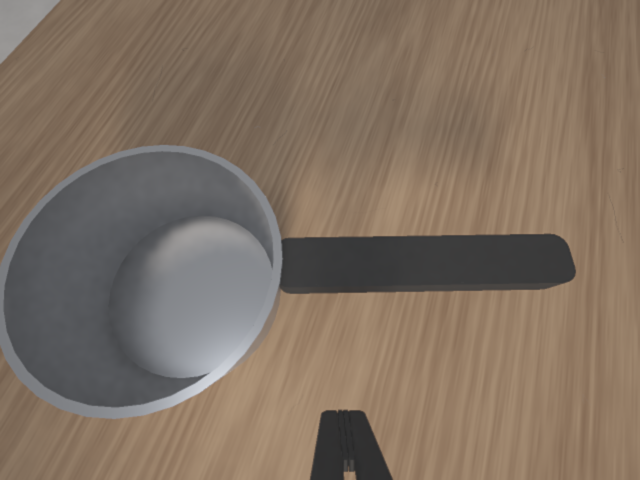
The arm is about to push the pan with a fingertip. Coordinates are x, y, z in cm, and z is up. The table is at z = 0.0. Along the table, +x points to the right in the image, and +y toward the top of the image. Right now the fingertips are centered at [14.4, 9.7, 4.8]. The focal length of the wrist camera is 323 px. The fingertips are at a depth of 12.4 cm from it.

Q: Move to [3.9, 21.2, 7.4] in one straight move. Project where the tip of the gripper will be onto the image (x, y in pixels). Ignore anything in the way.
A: [96, 123]

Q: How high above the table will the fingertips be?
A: 7.4 cm

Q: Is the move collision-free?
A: No.

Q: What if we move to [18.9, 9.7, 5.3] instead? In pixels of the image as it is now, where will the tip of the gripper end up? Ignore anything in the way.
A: [463, 416]

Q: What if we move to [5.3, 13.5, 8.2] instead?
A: [68, 299]
